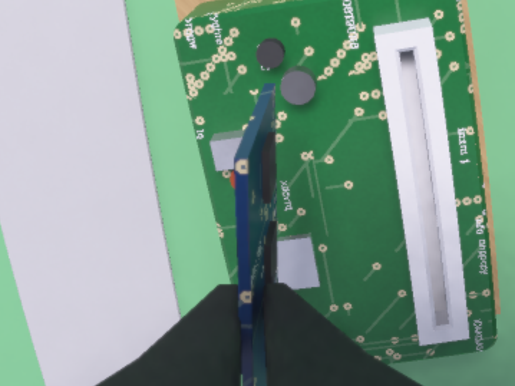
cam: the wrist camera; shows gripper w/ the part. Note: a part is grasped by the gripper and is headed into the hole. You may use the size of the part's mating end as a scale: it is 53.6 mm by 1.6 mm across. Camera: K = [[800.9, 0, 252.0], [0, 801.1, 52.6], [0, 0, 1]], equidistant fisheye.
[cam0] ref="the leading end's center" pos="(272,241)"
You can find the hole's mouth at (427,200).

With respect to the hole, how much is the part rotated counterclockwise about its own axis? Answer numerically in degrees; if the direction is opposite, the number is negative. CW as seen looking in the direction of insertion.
-10
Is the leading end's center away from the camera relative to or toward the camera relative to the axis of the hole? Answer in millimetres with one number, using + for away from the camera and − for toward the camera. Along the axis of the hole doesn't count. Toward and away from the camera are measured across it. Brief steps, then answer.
Leading end at (272,241), hole at (427,200)
Gap along the axis ≈ 13.9 mm
Pushed straight in, it lands at (281,204)
Its miss has a component of 8.1 px away from the camera
Scale that way ≈ 5.11 px/mm
Offset = 8.1 / 5.11 = 1.6 mm
Answer: 1.6
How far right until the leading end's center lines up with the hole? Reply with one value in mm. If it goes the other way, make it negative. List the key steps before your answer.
Leading end at (272,241), hole at (427,200)
Gap along the axis ≈ 13.9 mm
Pushed straight in, it lands at (281,204)
Its miss has a component of 146.7 px left
Scale that way ≈ 5.65 px/mm
Offset = 146.7 / 5.65 = 26.0 mm
Answer: 26.0
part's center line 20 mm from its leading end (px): (257,306)
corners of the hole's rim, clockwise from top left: (399,53), (413,51), (449,326), (436,327)
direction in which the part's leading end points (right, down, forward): [0.13, -0.25, 0.96]
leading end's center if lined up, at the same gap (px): (433,236)
